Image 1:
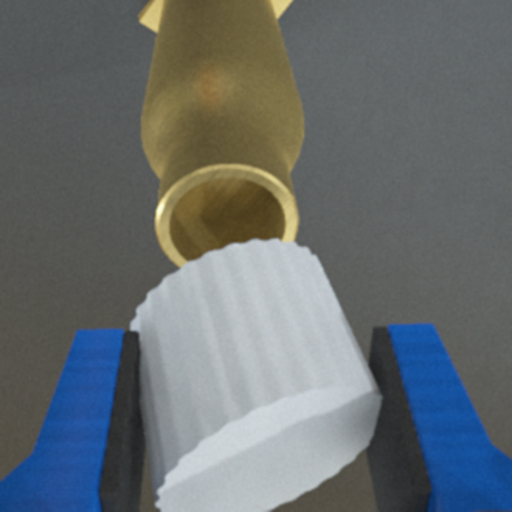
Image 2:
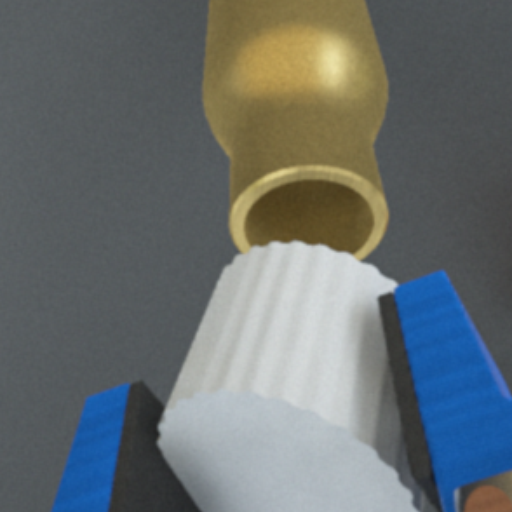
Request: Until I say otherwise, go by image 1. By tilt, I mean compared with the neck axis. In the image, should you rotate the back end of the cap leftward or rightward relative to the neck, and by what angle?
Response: Leftward, 15°
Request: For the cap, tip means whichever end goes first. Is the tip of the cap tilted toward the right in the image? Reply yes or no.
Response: no
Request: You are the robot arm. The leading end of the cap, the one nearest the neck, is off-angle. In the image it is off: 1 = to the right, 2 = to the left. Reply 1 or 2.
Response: 2
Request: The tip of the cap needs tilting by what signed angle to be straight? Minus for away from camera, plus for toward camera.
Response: -13°
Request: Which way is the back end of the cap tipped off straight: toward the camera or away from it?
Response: The back end is tipped away from the camera.
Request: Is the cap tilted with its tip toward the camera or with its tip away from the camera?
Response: It's tilted 13° with its tip toward the camera.
